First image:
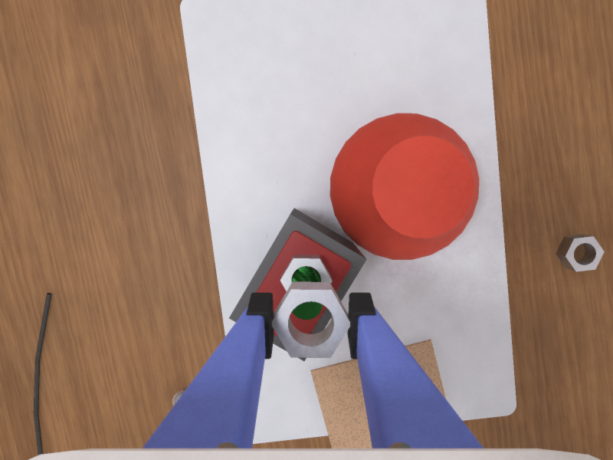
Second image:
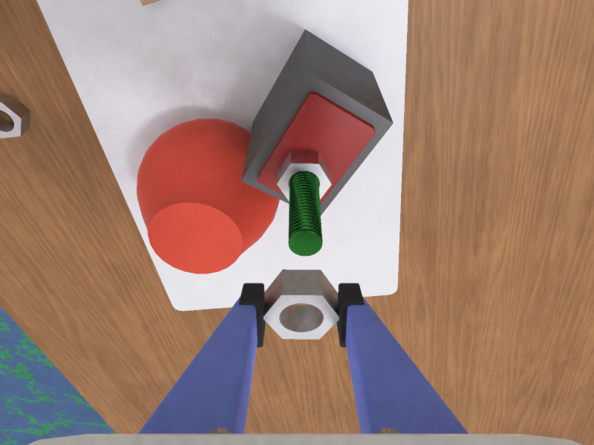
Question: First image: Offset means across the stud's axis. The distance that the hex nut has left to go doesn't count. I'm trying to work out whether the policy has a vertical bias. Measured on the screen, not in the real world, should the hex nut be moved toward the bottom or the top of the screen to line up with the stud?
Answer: Bottom

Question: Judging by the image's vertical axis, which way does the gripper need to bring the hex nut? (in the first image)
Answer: Down

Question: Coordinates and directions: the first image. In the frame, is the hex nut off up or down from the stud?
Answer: up

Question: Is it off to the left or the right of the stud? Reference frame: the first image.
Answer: right
